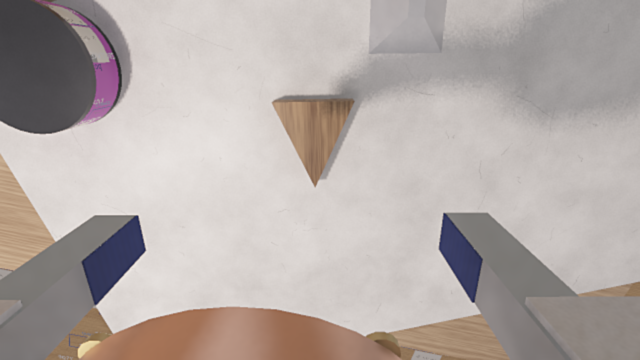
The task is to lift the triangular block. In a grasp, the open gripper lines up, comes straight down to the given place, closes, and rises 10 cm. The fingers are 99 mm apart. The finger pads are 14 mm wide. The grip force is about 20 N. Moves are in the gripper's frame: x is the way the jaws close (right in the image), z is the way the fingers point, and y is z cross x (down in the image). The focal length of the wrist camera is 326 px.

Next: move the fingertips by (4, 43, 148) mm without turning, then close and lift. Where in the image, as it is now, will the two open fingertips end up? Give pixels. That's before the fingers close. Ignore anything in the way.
(251, 188) and (375, 187)

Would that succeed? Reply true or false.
true
